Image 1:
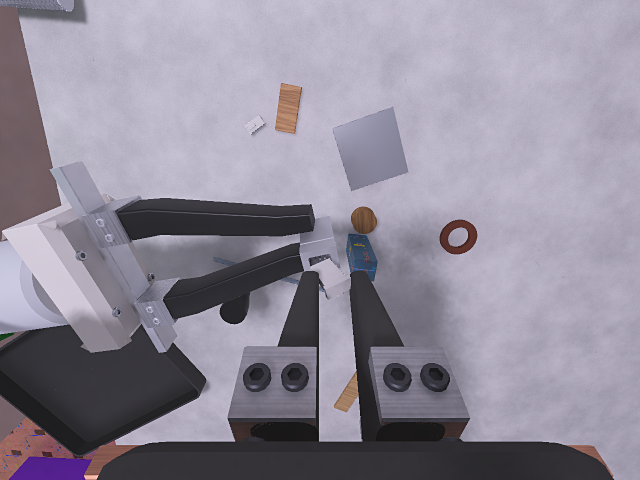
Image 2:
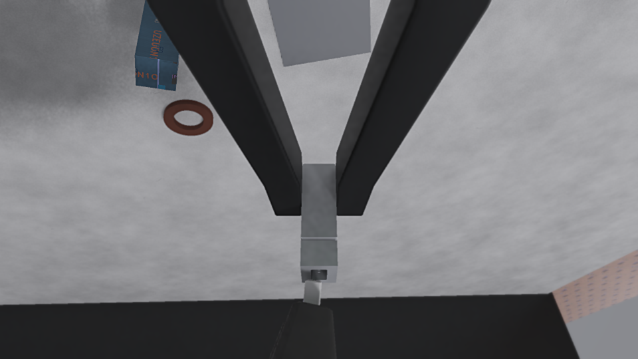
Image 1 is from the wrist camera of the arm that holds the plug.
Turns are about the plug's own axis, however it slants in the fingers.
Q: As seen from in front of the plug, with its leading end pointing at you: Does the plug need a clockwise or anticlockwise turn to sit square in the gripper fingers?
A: anticlockwise
